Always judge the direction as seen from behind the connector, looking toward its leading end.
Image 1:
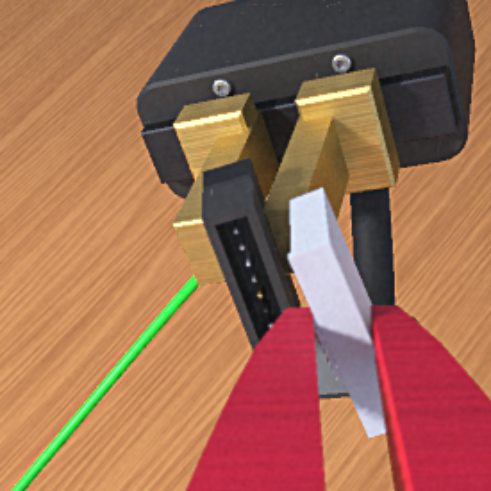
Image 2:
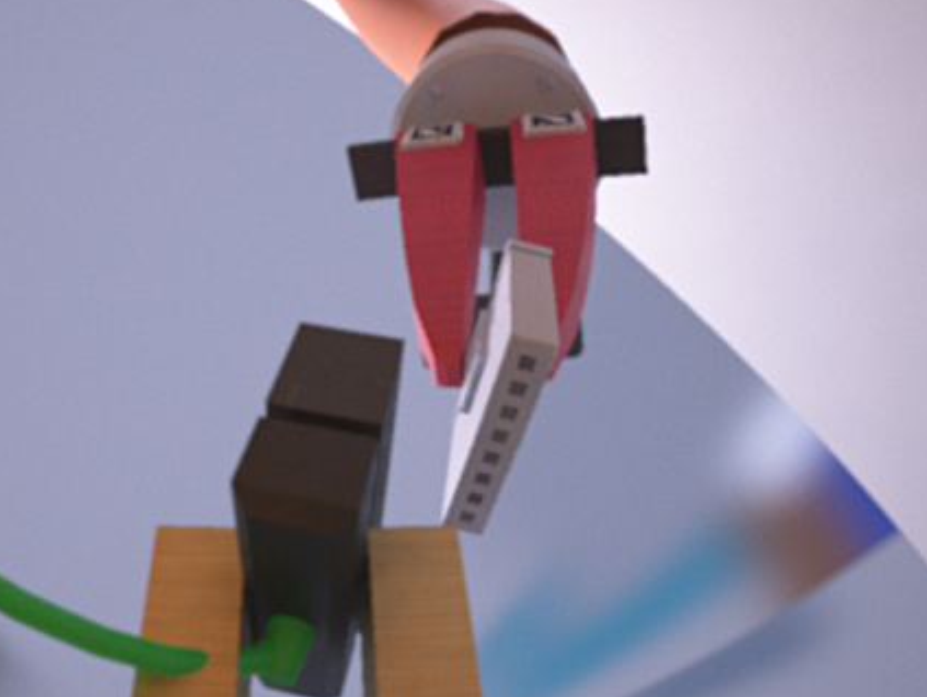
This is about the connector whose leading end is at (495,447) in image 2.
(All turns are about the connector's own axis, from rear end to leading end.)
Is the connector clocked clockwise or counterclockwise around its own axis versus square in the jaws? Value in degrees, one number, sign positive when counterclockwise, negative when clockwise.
+21
